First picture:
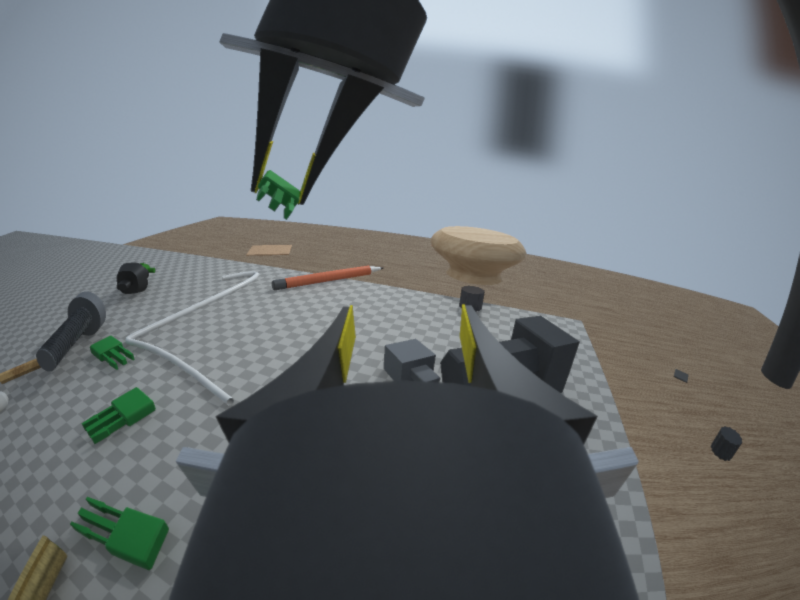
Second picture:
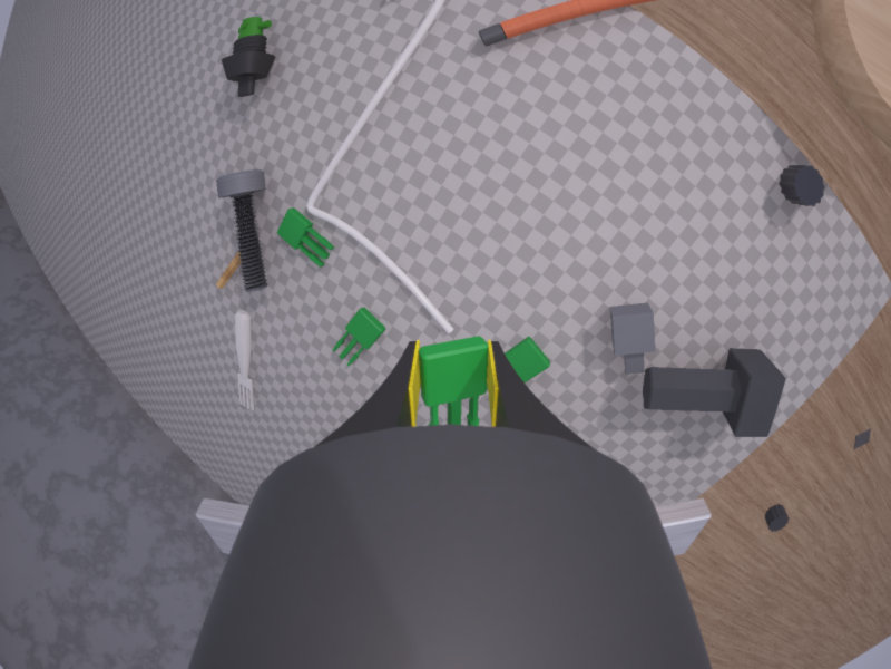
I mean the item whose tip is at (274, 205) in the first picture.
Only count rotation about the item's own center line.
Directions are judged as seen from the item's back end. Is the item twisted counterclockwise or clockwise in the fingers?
counterclockwise
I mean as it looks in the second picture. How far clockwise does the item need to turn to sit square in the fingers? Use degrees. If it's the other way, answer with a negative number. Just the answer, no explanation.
19.6
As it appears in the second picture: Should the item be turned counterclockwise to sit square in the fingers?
no
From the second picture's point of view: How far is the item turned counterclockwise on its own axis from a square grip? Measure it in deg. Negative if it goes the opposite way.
19.6
